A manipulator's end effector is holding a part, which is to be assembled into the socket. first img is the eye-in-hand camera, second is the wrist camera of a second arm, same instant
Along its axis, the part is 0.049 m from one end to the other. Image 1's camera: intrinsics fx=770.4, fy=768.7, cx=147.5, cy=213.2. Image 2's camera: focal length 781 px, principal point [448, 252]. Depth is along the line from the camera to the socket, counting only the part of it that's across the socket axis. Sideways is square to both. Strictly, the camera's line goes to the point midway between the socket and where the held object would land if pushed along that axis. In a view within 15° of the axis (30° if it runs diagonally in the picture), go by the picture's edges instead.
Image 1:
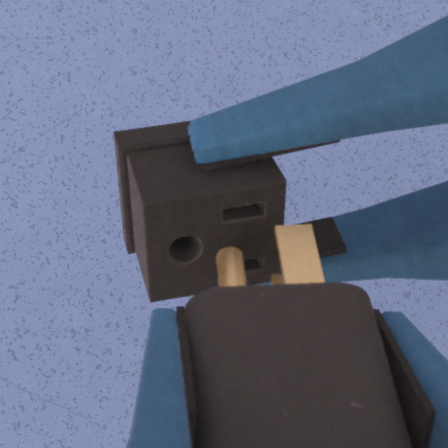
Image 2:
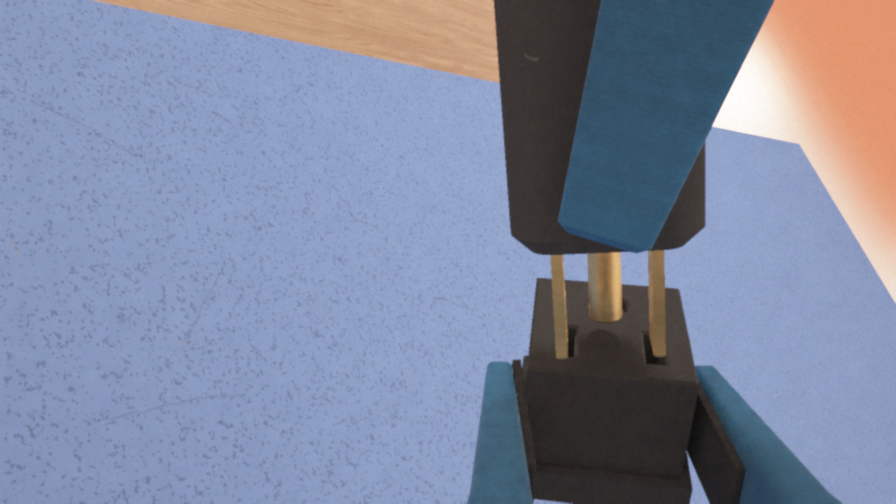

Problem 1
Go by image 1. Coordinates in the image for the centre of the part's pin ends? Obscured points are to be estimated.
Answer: [261, 252]
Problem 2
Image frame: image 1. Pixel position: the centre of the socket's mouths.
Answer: [216, 245]
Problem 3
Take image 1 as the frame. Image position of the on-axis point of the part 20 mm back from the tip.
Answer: [275, 341]
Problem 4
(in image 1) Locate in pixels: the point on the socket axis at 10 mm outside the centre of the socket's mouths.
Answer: [231, 280]
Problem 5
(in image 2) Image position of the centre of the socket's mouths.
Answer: [609, 324]
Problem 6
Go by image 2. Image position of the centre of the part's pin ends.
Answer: [607, 334]
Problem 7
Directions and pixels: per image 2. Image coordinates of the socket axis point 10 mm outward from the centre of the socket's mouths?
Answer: [616, 267]
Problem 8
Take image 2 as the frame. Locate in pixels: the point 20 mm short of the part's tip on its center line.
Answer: [602, 197]
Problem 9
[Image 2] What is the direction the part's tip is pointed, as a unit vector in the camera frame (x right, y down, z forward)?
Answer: [0.09, 0.95, 0.29]
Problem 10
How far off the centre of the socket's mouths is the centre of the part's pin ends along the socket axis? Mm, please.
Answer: 3.2 mm
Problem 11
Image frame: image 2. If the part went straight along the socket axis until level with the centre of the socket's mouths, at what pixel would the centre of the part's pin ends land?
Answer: [605, 353]
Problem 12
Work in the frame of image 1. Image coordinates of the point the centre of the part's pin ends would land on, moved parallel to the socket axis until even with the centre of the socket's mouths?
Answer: [256, 241]
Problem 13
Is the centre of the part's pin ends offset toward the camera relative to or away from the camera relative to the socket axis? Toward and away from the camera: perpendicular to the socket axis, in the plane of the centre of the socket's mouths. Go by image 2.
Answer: Toward
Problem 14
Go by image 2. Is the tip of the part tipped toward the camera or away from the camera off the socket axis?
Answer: Toward
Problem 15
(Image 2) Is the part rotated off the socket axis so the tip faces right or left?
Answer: Right
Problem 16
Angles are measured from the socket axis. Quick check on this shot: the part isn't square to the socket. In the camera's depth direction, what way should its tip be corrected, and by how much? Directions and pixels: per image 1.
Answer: Away from the camera, 3°
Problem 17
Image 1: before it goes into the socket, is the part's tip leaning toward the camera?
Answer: yes
